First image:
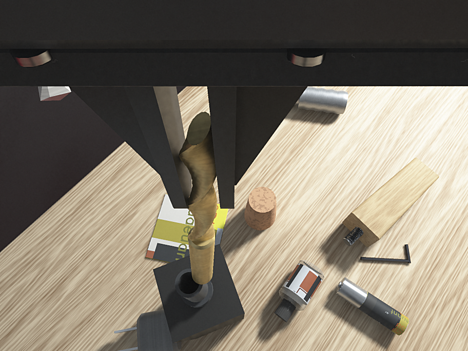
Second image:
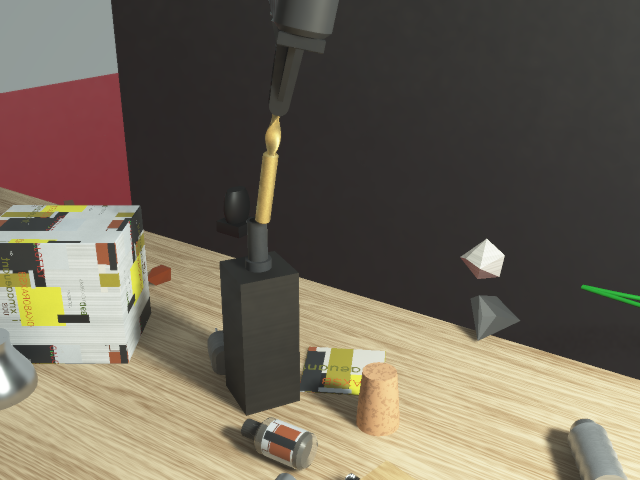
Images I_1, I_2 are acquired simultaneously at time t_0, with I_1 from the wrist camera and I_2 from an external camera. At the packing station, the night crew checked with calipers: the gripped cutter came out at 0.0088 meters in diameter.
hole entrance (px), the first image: (188, 282)
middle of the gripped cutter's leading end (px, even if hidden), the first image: (202, 274)
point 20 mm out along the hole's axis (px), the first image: (181, 275)
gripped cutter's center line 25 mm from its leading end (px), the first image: (201, 254)
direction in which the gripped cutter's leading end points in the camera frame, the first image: [-0.08, 0.54, 0.84]
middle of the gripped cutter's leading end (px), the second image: (262, 221)
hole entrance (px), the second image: (256, 220)
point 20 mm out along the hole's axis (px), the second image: (255, 187)
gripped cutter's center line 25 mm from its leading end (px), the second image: (267, 182)
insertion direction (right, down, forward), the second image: [0.00, 0.93, 0.38]
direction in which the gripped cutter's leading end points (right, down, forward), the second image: [-0.15, 0.88, 0.45]
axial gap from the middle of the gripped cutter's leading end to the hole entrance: 1 mm
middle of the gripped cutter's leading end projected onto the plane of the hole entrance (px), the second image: (262, 223)
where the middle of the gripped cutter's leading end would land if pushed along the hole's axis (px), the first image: (202, 275)

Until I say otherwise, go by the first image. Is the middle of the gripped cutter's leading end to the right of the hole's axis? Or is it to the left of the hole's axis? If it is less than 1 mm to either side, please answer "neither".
right

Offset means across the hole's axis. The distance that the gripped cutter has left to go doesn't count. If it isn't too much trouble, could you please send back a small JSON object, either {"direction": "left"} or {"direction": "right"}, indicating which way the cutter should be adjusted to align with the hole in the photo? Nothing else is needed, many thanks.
{"direction": "left"}

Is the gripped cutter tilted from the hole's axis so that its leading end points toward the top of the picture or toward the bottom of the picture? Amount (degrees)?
8° down

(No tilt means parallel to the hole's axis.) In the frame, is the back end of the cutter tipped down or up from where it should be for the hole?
up

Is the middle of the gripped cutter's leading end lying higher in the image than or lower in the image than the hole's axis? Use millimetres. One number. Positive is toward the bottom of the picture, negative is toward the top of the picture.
-3

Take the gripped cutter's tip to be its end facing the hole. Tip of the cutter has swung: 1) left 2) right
1

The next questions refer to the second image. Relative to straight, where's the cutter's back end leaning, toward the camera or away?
It's leaning toward the camera.

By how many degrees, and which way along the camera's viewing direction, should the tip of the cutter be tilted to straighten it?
5° toward the camera

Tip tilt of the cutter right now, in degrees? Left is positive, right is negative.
+8°

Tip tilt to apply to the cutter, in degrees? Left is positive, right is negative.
-8°

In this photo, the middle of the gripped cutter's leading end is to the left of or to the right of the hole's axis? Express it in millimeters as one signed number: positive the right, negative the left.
3

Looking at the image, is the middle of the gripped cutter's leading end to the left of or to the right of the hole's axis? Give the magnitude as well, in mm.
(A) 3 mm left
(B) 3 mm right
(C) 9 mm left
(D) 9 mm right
B
